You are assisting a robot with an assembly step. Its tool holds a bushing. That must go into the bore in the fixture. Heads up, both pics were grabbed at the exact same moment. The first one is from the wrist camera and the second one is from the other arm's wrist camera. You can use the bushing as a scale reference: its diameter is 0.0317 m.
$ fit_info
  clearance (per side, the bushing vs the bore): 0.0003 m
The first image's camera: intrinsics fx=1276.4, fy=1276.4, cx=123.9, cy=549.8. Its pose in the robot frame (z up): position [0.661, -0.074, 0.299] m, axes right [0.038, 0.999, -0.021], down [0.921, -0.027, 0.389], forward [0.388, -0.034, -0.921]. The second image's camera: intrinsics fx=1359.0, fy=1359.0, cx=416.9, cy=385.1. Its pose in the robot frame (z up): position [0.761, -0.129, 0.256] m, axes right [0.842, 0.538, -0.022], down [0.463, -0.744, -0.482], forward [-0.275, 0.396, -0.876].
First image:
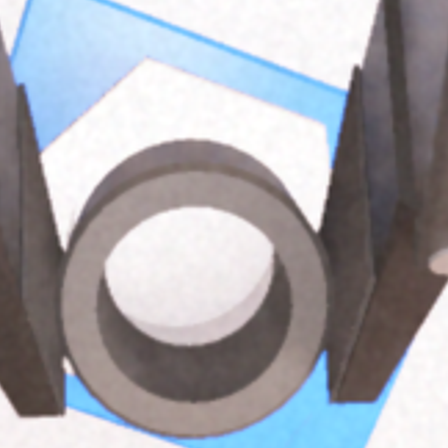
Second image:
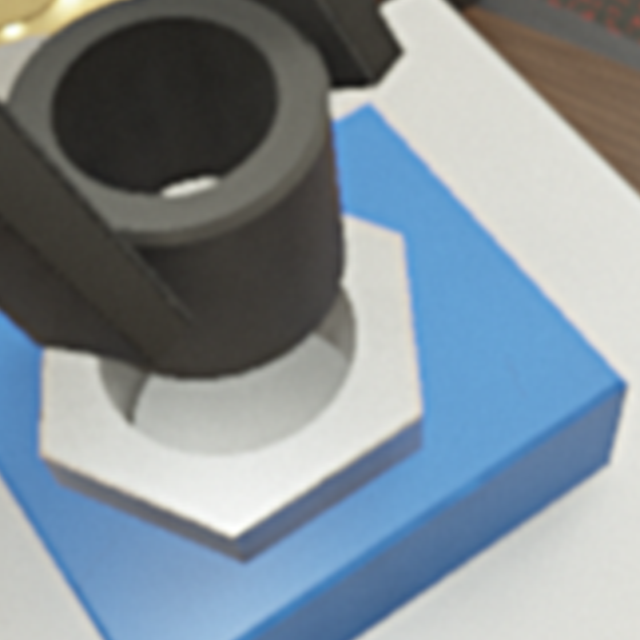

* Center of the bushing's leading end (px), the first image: [189, 262]
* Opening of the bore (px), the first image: [178, 250]
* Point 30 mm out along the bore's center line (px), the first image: [182, 292]
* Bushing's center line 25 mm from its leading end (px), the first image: [193, 304]
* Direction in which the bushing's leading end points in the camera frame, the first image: [0.03, -0.40, 0.92]
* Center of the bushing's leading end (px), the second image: [208, 259]
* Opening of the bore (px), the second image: [227, 338]
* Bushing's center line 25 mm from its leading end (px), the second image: [168, 116]
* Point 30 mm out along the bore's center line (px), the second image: [185, 189]
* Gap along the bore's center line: 15 mm
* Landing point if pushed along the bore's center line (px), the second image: [227, 328]
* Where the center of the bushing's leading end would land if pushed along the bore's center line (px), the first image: [186, 243]
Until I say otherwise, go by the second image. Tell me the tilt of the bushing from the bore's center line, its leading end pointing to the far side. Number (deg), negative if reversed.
1
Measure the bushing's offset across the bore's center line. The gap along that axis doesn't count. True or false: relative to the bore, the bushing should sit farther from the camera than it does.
False
